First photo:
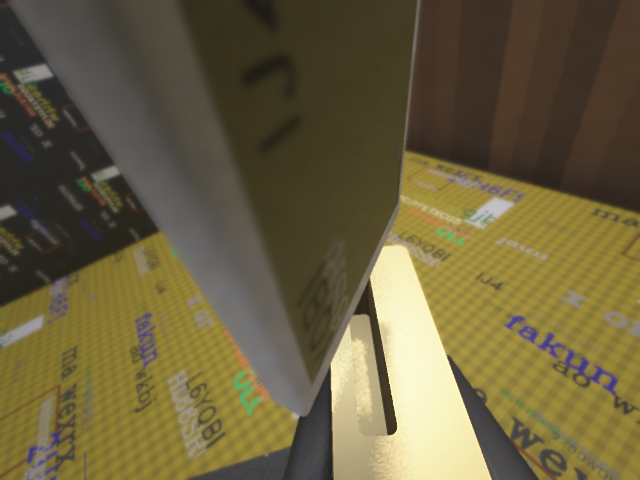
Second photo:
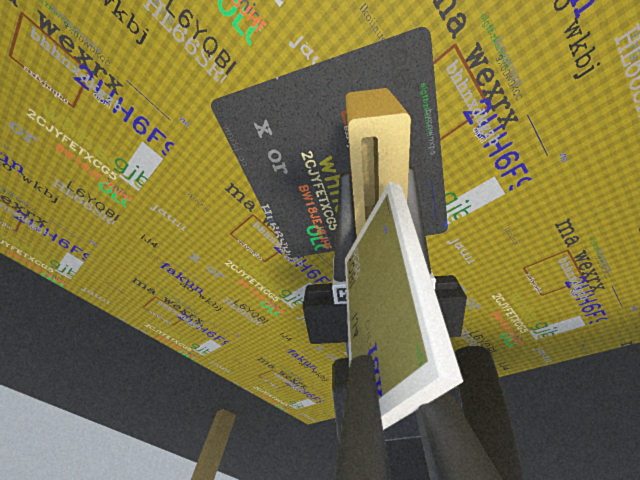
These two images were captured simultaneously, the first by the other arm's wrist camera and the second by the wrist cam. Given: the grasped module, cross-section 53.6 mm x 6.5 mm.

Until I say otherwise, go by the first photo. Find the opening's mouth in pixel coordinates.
(364, 328)
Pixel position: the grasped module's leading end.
(351, 281)
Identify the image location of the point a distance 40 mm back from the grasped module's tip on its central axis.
(339, 76)
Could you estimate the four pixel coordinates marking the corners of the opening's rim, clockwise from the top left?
(344, 265), (367, 263), (399, 434), (359, 437)
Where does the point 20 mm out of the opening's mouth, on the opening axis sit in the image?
(362, 279)
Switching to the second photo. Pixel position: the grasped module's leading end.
(370, 226)
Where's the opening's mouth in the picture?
(371, 187)
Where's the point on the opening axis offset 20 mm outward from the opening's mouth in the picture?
(374, 204)
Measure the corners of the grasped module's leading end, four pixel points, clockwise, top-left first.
(389, 181), (402, 185), (355, 262), (344, 259)
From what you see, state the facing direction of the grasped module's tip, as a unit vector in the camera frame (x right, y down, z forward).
[0.01, -0.68, 0.73]
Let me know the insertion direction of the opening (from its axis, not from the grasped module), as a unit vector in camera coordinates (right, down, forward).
[0.03, -0.58, 0.81]
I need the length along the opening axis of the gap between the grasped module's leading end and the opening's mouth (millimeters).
27.8 mm
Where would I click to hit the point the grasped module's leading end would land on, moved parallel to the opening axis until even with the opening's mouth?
(366, 200)
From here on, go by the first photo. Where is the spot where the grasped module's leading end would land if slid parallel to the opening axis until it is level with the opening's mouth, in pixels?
(356, 354)
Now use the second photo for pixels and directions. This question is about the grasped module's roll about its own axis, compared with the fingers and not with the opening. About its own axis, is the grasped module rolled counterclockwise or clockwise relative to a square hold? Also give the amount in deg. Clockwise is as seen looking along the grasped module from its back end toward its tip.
clockwise, 26.2°
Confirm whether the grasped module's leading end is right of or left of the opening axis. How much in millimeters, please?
left, 4.1 mm
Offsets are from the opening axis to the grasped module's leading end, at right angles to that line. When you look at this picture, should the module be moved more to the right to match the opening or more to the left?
right
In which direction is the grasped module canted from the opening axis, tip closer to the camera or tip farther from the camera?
closer
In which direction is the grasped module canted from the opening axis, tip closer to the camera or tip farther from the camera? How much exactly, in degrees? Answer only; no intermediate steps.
closer, 7.3°
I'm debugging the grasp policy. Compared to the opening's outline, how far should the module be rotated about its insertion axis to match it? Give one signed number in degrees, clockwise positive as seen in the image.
-26.5°
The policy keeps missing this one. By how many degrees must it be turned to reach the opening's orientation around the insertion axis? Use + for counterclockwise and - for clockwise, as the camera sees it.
26.5°
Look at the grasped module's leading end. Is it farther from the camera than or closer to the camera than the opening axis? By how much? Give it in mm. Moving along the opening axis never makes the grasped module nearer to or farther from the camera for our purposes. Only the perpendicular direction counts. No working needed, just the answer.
farther, 7.7 mm
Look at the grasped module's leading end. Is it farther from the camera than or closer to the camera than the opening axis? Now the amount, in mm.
farther, 7.7 mm
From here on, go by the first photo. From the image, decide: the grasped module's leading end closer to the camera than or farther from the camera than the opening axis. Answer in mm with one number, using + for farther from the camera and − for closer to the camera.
-8.3
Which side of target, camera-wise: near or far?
Near.
